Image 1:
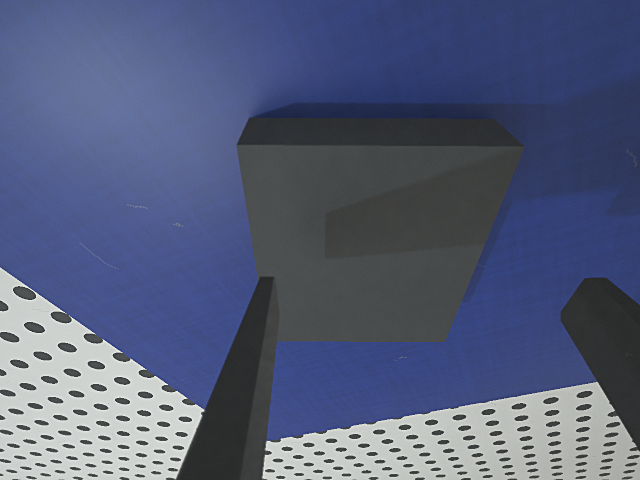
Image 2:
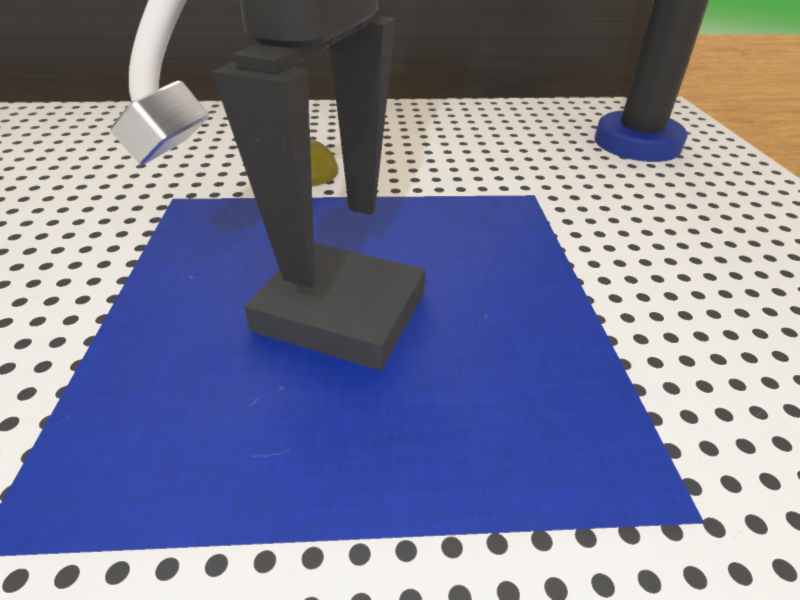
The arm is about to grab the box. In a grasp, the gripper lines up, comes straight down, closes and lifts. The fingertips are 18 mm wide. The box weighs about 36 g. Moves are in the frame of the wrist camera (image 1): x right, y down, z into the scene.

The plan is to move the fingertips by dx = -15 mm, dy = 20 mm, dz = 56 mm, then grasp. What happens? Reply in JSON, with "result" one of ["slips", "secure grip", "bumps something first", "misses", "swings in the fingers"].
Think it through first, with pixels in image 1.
Open fingertips: (259, 318) and (445, 319)
Their height above the table: 11 mm
Way in: clear.
The fingers overlap it by 10 mm from their tips.
Width at the pads: 76 mm
Once gripped, the pads press on it head-on.
Weight: about 36 g
Center of mass: (362, 248), 41 mm horizontally from the middle of where it's gripped
The pads can hold that.
Answer: {"result": "secure grip"}
